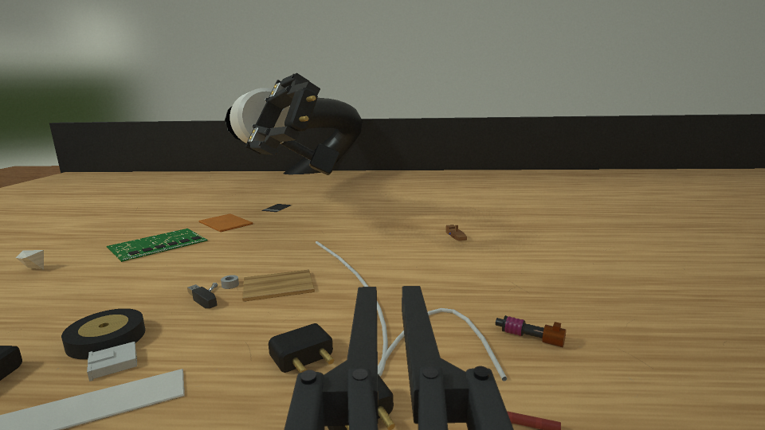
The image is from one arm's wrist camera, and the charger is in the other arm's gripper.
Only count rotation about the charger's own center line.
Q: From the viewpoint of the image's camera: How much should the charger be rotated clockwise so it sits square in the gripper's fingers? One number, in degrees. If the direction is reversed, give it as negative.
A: 6.3
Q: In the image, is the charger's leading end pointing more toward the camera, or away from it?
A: Toward
